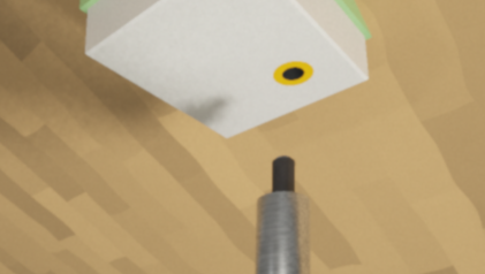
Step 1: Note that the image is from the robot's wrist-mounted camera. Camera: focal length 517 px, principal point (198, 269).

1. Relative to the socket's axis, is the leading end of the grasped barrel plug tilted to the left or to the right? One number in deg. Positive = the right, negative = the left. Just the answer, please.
3
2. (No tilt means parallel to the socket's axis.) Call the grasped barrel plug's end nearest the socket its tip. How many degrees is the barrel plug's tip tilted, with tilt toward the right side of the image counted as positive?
3°
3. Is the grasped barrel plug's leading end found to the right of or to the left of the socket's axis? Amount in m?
0.0034 m left
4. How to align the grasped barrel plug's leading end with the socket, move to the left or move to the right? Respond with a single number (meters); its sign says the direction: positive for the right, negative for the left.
0.0034
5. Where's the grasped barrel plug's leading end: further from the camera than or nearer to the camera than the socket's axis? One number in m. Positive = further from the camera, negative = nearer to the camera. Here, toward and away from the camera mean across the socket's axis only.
-0.0045
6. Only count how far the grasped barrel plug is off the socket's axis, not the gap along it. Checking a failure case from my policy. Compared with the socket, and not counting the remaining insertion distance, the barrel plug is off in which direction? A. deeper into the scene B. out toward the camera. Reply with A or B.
B
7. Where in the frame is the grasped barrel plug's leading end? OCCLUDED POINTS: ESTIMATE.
(283, 159)
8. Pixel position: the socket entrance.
(293, 73)
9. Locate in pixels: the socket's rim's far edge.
(293, 80)
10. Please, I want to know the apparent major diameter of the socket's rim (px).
23
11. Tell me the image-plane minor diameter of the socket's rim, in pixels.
13
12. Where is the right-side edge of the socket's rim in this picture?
(304, 72)
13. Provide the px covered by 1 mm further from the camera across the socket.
2.3
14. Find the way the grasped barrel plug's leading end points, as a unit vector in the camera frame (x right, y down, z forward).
[0.05, -0.97, 0.25]
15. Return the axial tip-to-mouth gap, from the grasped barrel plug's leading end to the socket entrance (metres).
0.0262
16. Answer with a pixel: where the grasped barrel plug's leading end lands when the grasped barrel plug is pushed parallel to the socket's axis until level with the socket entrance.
(279, 64)
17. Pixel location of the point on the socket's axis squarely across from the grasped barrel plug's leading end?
(297, 166)
